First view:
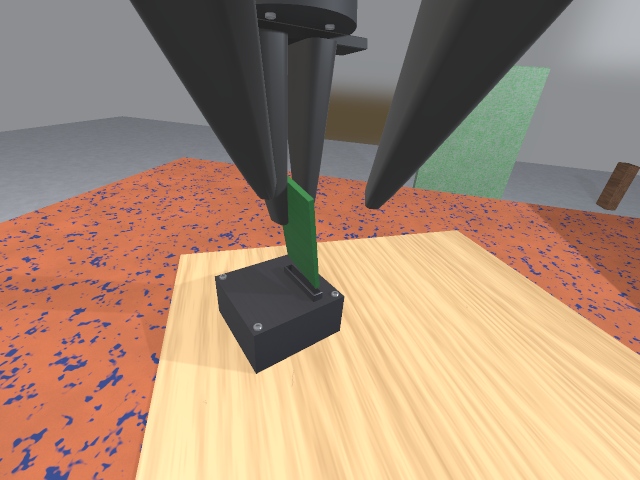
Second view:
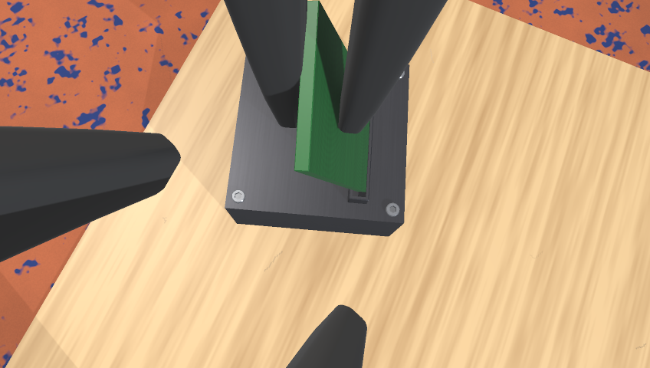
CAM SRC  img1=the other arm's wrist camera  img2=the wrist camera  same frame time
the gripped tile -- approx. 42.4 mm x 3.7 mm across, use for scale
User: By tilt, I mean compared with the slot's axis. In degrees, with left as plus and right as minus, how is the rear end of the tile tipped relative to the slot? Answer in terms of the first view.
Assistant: +6°
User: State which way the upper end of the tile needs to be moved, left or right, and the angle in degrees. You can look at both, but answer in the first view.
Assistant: Right, 6 degrees
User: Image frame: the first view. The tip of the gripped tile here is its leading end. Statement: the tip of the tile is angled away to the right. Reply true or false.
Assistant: true
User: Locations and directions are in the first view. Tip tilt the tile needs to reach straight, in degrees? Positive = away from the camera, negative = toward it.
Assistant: -19°
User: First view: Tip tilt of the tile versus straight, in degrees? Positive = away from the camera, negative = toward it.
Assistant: +19°
